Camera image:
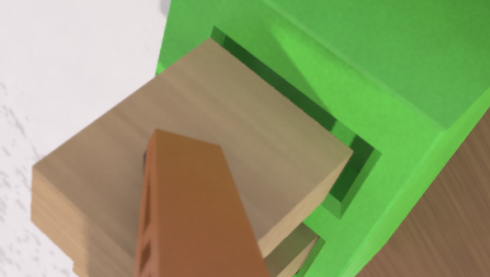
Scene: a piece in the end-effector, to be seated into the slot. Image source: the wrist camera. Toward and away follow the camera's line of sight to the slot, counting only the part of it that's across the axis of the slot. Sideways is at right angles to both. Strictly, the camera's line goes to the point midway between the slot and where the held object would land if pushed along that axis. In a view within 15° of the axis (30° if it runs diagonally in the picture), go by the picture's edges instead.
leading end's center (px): (268,119)
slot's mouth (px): (278,124)
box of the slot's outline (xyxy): [201, 38, 369, 208]
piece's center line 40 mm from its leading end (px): (125,240)
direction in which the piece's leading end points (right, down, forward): [0.68, -0.57, 0.46]
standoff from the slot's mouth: 0 mm
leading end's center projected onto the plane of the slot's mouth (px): (270,118)
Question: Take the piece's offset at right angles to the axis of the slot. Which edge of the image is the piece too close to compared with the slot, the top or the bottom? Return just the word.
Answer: top
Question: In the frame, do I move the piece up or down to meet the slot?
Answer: down
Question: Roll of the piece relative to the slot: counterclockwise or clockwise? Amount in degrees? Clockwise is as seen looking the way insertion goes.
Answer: clockwise, 1 deg
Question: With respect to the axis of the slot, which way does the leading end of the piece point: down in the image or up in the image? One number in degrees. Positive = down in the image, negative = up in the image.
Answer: 0
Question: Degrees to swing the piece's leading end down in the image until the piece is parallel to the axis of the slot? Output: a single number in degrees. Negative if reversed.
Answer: 0
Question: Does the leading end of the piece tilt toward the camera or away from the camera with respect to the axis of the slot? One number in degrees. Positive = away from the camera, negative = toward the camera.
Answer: -1
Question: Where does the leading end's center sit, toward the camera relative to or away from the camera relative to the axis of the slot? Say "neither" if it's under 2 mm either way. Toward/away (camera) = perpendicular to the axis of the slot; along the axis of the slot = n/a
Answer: neither
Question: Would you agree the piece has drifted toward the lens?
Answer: No
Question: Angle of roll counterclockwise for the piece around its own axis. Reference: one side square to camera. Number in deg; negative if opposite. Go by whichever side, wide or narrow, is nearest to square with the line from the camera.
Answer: 17
